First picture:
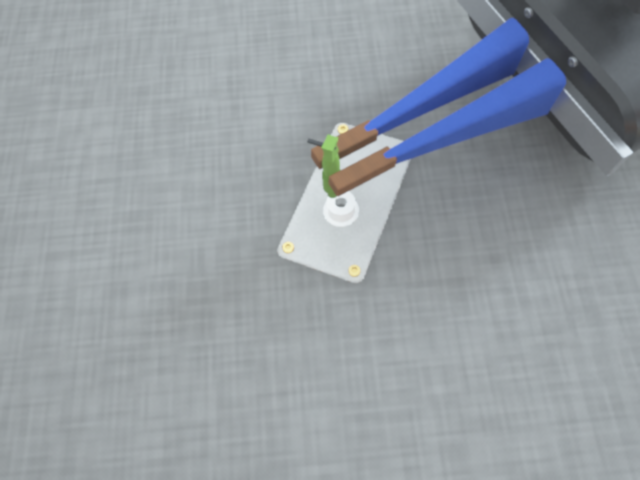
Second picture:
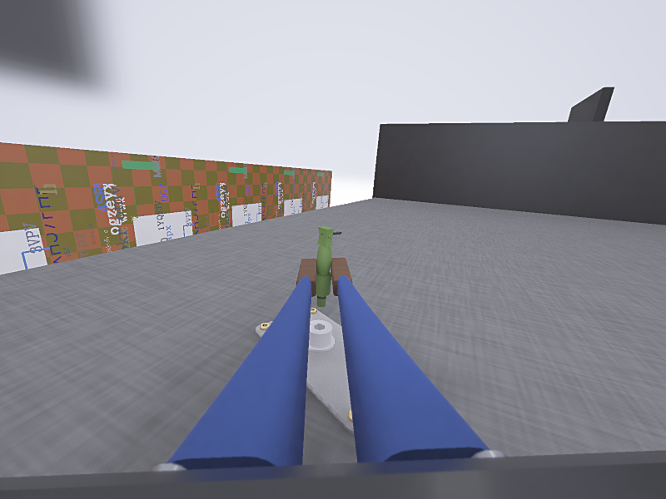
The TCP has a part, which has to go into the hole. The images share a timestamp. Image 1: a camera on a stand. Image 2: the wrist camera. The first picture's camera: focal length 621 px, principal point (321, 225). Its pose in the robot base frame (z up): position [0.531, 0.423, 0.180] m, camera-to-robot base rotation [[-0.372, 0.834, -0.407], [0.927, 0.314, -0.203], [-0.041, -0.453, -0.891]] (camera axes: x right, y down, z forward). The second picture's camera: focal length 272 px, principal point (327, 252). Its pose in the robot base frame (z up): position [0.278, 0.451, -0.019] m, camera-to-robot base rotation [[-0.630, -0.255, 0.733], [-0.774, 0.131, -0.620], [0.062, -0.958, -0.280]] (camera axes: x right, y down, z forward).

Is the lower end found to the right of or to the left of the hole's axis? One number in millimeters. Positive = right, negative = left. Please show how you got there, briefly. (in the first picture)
Lower end at (332, 194), hole at (340, 202)
Gap along the axis ≈ 11.6 mm
Pushed straight in, it lands at (333, 205)
Its miss has a component of 7.8 px left
Scale that way ≈ 1.91 px/mm
Offset = 7.8 / 1.91 = 4.1 mm
Final answer: -4.1

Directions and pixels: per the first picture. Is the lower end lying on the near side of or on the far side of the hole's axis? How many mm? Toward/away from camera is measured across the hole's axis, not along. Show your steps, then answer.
The first picture: lower end at (332, 194), hole at (340, 202)
The second picture: lower end at (321, 305), hole at (319, 326)
Let g be the gap along the axis, d the offset away from the first picture's camera, and s the offset to the right in the first picture
s ≈ -4.1 mm
In the first picture it looks 4.1 mm out along the axis: 0.49 g + 0.87 d + 0.01 s = 4.1
In the second picture it looks 12.2 mm out along the axis: 0.85 g - 0.24 d - 0.47 s = 12.2
Solving: g = 11.6 mm, d = -1.8 mm
Final answer: Near side, 1.8 mm

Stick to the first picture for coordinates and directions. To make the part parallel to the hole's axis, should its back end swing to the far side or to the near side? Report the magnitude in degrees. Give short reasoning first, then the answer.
Lower end at (332, 194)
30 mm back along its center line: (331, 161)
If it were straight, that would be at (331, 161)
The difference has a component of 0.0 px to the far side
At about 1.82 px/mm, that's 0.0 / 1.82 = 0.0 mm
Its back end leans asin(0.0 / 30) = 0° that way
Final answer: 0°
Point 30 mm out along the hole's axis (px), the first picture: (340, 171)
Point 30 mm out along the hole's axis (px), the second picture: (322, 278)
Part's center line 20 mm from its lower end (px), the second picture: (323, 272)
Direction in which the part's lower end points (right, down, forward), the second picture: [-0.06, 0.96, 0.28]
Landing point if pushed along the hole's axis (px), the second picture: (320, 322)
